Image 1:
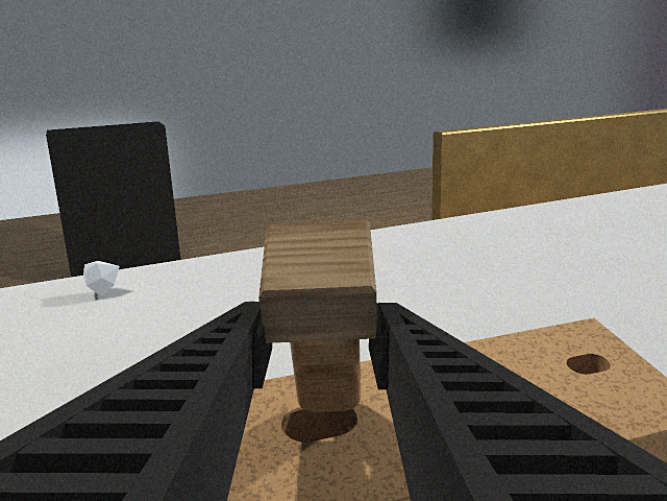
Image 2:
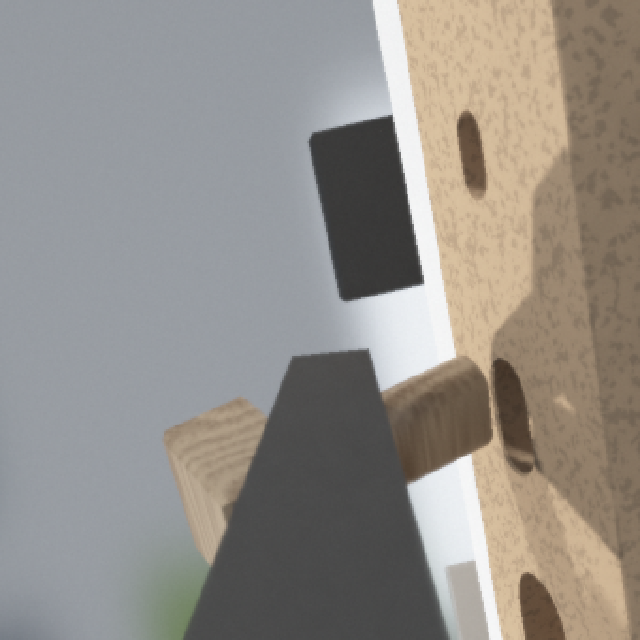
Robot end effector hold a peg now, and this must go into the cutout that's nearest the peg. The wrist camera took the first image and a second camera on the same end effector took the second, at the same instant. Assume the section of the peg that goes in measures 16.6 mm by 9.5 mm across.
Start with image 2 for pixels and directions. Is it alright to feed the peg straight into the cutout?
Not yet. Swing the peg's back end 10 degrees up in the image and 8 degrees away from the camera, pivoting on its leading end. Roll it 17 degrees counterclockwise, as seen from its back end. Move the peg 4.3 mm down in the image and 2.0 mm toward the camera. Then guide it straight in.
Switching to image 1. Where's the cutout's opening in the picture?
(319, 421)
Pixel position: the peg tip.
(329, 396)
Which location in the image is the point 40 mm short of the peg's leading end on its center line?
(319, 282)
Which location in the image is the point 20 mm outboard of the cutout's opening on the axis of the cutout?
(320, 358)
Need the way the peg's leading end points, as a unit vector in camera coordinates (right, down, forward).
[0.05, 0.77, 0.64]
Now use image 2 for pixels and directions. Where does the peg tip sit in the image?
(472, 400)
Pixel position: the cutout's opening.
(511, 418)
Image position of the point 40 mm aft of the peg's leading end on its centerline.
(257, 505)
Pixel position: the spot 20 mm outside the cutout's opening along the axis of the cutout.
(393, 449)
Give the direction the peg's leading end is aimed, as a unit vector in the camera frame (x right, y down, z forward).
[0.87, -0.41, 0.26]
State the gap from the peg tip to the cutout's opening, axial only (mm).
4.7 mm
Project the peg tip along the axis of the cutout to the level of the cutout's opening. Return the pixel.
(499, 393)
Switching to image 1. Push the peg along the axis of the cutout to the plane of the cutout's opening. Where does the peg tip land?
(328, 410)
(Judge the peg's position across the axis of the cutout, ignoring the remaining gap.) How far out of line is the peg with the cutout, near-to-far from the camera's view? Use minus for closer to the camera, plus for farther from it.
+4.1 mm
